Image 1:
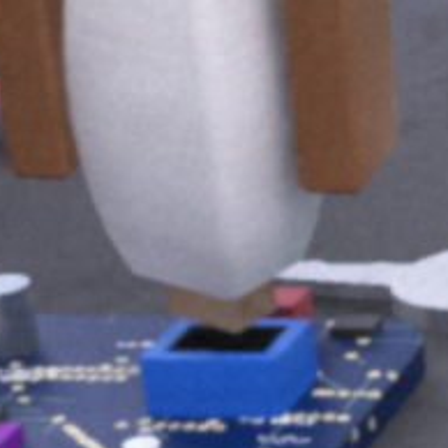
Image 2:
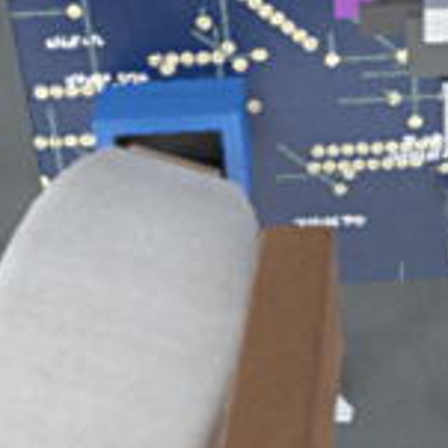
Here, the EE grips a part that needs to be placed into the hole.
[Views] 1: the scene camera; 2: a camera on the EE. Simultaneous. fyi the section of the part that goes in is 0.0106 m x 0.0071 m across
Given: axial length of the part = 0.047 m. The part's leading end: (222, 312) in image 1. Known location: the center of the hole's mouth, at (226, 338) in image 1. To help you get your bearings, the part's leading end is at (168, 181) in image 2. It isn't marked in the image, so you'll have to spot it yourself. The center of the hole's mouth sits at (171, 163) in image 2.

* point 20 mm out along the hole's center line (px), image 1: (203, 172)
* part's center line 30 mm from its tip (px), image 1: (193, 63)
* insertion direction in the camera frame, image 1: [0.10, 0.88, 0.46]
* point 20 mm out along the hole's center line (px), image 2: (147, 290)
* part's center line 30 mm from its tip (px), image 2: (104, 373)
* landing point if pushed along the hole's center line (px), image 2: (171, 163)
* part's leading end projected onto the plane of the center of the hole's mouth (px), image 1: (226, 338)
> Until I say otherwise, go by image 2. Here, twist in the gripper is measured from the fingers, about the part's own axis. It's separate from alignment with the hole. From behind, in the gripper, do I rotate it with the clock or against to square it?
against
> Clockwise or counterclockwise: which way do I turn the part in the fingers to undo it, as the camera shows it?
counterclockwise
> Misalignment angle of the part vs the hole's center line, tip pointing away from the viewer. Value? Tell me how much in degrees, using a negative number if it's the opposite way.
4.2
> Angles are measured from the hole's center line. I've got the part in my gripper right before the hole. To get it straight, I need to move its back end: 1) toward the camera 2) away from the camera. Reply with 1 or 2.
2
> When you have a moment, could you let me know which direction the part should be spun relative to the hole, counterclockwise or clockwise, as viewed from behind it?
Counterclockwise
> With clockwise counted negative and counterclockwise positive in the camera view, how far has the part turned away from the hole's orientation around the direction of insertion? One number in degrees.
-21.0°
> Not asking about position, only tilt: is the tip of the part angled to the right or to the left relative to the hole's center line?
right
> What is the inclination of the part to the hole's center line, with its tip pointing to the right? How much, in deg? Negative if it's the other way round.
4.6
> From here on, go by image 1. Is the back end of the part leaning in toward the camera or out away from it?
toward
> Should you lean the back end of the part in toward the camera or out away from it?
away
